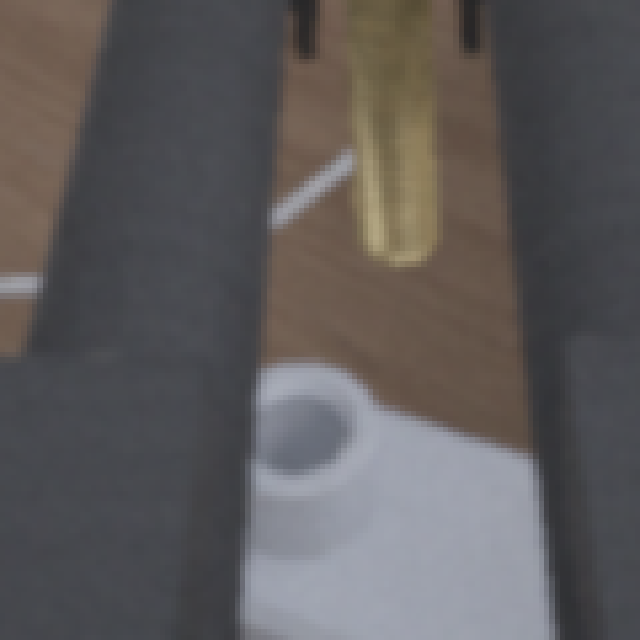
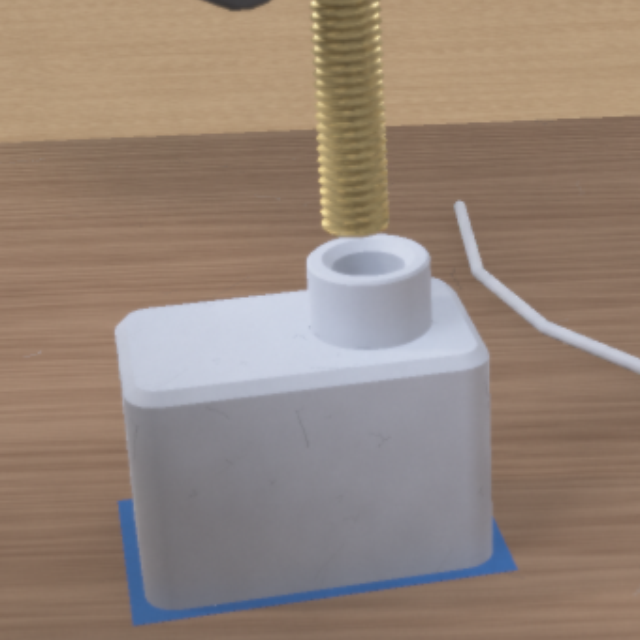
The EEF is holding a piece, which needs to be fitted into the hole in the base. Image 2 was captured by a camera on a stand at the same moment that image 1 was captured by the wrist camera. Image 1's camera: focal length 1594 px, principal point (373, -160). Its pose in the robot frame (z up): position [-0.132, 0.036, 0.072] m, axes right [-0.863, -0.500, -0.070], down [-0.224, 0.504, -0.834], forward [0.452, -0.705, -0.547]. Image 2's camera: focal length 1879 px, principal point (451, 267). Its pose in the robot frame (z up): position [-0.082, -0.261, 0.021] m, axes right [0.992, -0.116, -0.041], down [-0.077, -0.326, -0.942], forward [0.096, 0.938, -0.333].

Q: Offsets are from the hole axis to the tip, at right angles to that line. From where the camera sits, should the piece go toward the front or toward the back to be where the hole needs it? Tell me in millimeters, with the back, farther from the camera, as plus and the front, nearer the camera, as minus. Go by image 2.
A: +16.2 mm
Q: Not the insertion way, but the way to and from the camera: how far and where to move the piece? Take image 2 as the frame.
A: 16.2 mm farther from the camera
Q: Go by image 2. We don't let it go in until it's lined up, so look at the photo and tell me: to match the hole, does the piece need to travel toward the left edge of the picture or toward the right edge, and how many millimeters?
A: Toward the right edge, 1.3 mm
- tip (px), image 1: (397, 237)
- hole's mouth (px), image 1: (296, 424)
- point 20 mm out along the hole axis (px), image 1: (282, 266)
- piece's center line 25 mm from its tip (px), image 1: (389, 29)
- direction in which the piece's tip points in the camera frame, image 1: [0.04, 0.87, 0.49]
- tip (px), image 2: (355, 226)
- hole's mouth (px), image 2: (368, 257)
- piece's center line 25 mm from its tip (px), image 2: (345, 15)
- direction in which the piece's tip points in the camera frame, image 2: [0.02, 0.91, 0.40]
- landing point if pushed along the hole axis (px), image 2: (360, 312)
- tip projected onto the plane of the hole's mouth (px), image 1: (400, 319)
